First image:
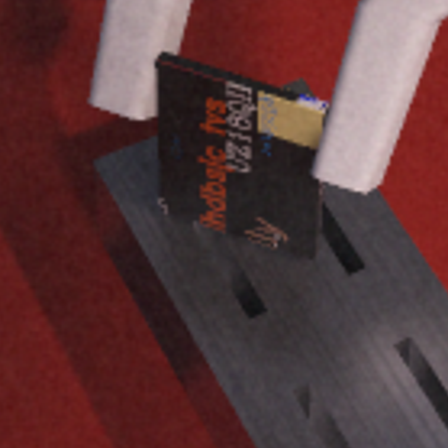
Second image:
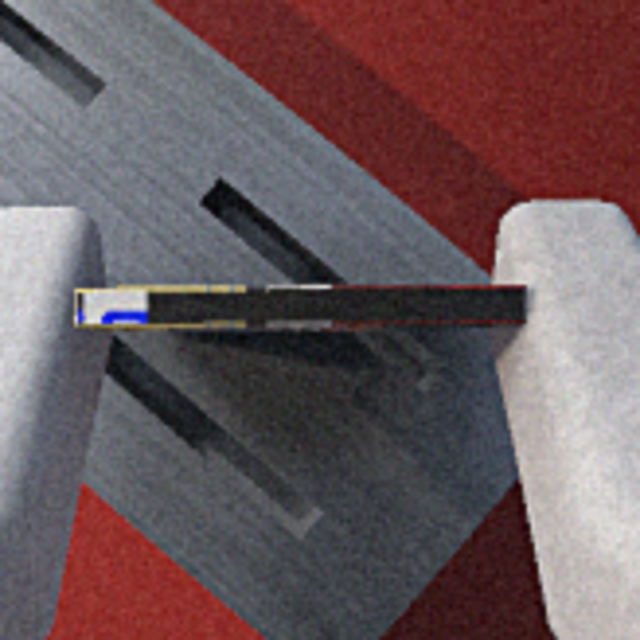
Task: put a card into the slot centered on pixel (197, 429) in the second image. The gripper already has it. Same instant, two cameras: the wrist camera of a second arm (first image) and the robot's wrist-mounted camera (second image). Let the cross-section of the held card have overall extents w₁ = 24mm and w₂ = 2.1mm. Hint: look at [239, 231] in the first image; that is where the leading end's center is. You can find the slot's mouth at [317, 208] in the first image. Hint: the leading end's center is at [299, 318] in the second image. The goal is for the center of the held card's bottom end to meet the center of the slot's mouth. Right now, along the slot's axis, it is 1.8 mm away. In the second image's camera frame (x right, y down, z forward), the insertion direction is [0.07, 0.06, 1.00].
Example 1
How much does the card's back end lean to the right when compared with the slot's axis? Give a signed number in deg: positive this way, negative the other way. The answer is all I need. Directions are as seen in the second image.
0
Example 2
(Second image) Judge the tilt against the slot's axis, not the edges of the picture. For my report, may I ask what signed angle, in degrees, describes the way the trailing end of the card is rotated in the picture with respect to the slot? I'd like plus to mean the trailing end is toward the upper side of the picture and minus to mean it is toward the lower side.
-3°
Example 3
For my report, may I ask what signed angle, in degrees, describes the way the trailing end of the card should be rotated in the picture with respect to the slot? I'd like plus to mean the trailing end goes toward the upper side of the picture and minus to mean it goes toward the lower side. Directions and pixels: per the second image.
+3°
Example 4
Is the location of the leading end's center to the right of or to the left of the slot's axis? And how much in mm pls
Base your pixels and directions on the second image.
right, 8 mm
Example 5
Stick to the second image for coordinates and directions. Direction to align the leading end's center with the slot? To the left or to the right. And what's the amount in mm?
left, 8 mm
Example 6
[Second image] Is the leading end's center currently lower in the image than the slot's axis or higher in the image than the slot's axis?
higher
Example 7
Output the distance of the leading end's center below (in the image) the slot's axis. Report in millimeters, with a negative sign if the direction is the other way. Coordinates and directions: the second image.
-9
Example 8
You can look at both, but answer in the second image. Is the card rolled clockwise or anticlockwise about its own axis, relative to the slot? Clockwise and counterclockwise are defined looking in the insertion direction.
anticlockwise
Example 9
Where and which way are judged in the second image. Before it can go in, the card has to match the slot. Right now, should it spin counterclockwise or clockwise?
clockwise
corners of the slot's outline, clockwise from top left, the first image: [269, 152], [287, 145], [366, 267], [348, 275]
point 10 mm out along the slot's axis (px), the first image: [318, 167]
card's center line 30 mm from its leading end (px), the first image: [241, 91]
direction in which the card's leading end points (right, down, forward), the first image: [-0.07, 0.68, 0.73]
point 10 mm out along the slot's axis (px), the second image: [185, 434]
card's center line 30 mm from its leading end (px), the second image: [300, 307]
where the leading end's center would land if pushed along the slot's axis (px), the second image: [299, 319]
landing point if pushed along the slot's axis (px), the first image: [239, 238]
